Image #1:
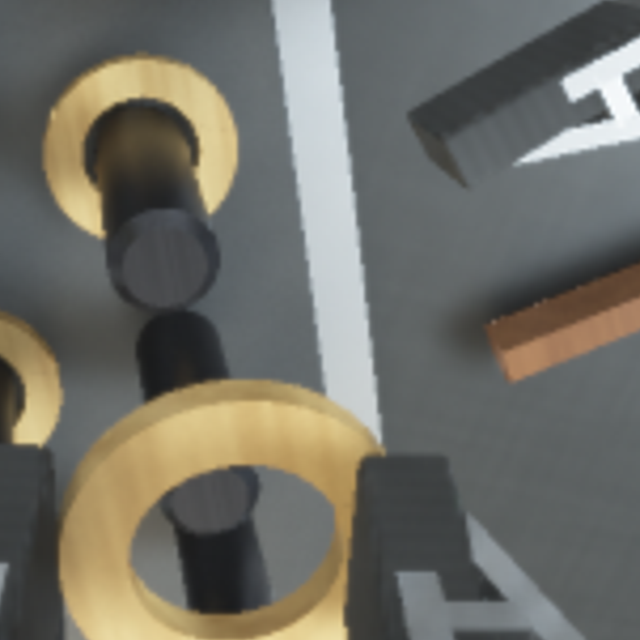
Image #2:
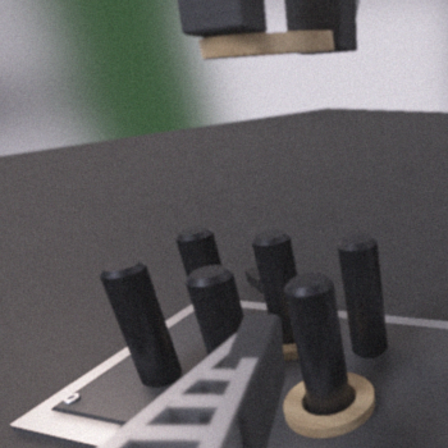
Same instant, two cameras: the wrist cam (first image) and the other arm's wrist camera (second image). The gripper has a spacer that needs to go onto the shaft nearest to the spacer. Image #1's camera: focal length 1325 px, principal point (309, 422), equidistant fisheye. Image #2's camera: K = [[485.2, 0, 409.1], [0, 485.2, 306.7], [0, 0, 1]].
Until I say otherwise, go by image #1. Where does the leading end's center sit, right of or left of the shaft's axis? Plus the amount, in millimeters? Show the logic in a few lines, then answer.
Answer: Leading end at (230, 531), shaft at (164, 267)
Gap along the axis ≈ 63.3 mm
Pushed straight on, it lands at (169, 258)
Its miss has a component of 6.1 px right
Scale that way ≈ 7.41 px/mm
Offset = 6.1 / 7.41 = 0.8 mm
Answer: Right, 0.8 mm
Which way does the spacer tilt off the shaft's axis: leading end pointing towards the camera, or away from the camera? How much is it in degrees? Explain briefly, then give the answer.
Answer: If it were straight, the spacer would be seen about 36° from end-on
It's seen about 36° from end-on
Its tail end leans 36 - 36 = 0°
Answer: 0°
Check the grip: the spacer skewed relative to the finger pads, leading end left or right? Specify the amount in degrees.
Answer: Left, 8°
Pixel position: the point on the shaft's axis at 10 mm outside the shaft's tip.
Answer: (171, 299)
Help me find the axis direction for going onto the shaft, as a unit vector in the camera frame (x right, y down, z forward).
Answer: [-0.18, -0.51, 0.84]
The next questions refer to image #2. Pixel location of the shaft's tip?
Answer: (308, 279)
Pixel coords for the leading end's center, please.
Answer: (270, 54)
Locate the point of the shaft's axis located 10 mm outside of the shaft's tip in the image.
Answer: (302, 250)
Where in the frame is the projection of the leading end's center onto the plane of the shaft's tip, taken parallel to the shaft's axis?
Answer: (310, 281)
